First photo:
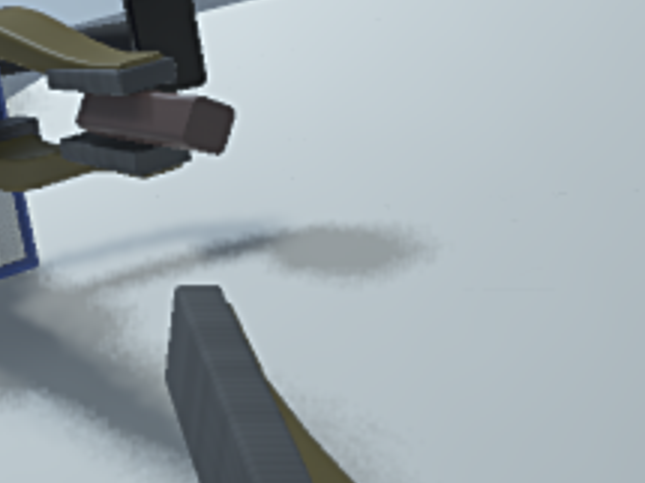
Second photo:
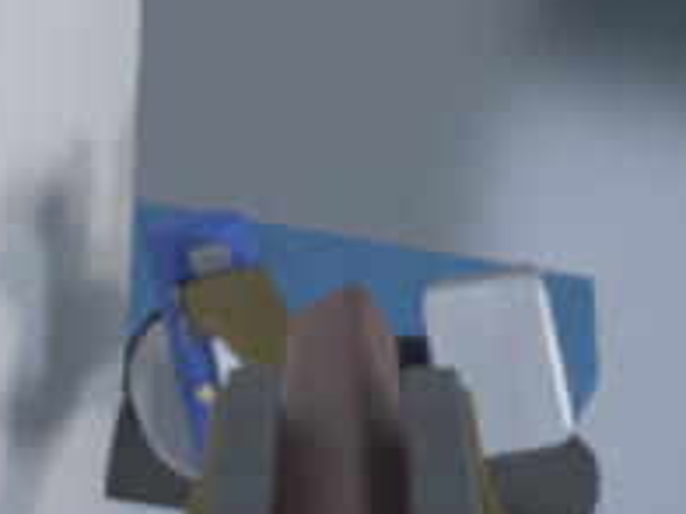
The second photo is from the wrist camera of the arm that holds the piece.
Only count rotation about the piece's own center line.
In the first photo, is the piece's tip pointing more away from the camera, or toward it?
Toward

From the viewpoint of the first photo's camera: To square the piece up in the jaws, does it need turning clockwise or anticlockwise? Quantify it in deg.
31° anticlockwise

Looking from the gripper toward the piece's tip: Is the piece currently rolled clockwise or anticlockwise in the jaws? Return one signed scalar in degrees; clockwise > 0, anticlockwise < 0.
-31

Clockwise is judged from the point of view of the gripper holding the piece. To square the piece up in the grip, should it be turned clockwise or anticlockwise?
Clockwise

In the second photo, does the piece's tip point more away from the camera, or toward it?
Away
